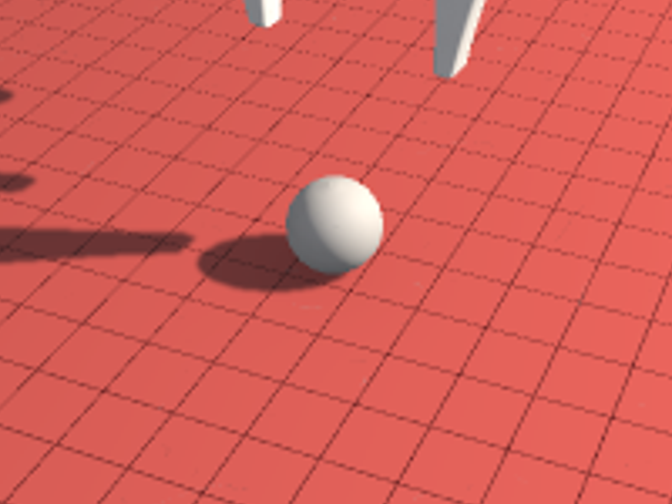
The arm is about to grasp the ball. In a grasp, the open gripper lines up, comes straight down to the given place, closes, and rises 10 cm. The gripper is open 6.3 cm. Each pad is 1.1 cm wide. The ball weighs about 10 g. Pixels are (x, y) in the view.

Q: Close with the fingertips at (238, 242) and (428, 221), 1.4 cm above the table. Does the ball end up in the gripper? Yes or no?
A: Yes
